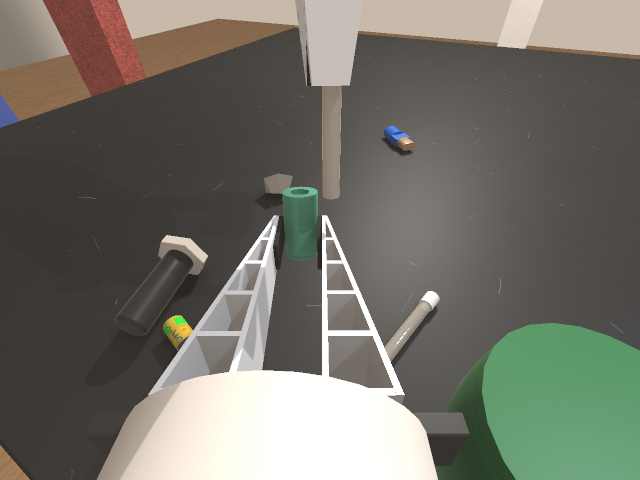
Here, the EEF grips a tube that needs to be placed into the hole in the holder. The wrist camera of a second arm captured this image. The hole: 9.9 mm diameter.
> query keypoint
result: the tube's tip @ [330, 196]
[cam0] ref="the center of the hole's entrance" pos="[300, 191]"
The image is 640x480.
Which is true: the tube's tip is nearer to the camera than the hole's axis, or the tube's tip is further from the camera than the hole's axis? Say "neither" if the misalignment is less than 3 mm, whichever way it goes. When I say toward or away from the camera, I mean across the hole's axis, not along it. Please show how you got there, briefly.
Tip at [330, 196], hole at [300, 191]
Gap along the axis ≈ 2.0 mm
Pushed straight in, it lands at [330, 200]
Its miss has a component of 9.3 px nearer to the camera
Scale that way ≈ 0.62 px/mm
Offset = 9.3 / 0.62 = 15.0 mm
Answer: nearer
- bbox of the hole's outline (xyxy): [290, 189, 309, 194]
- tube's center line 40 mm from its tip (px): [331, 107]
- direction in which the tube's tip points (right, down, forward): [0.01, 0.90, 0.44]
